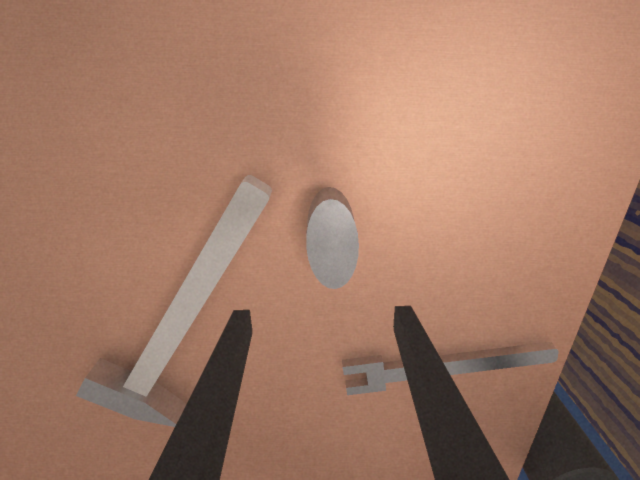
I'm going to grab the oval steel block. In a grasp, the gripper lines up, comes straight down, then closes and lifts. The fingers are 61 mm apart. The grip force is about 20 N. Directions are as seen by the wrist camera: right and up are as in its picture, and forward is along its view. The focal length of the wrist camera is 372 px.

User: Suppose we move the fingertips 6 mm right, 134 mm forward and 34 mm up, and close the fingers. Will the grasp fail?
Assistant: No

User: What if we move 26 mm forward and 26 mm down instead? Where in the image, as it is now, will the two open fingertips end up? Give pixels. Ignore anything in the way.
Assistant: (260, 361) and (383, 358)

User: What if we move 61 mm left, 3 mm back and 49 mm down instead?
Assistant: (105, 437) and (250, 434)

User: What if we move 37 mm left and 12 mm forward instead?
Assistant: (176, 314) and (308, 311)

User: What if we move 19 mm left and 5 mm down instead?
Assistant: (207, 330) and (349, 327)
